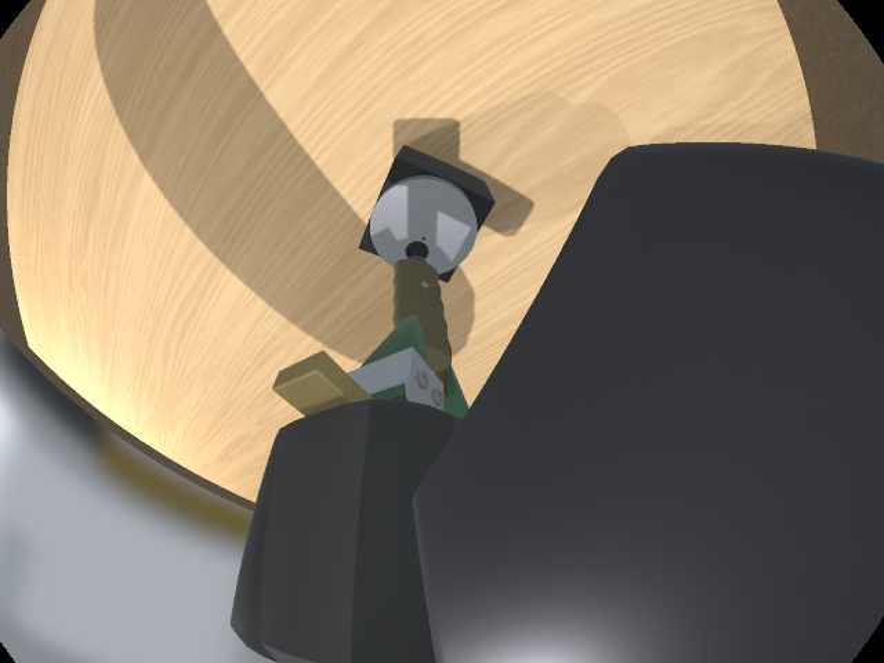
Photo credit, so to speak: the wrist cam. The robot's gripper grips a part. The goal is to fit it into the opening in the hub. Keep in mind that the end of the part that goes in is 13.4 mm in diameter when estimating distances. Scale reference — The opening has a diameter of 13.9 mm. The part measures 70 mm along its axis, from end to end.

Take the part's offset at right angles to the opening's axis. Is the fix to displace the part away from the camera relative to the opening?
Yes
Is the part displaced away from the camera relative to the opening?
No
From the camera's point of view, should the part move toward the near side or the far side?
Toward the far side.
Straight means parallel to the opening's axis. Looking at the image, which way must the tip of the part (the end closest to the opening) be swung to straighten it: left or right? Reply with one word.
right
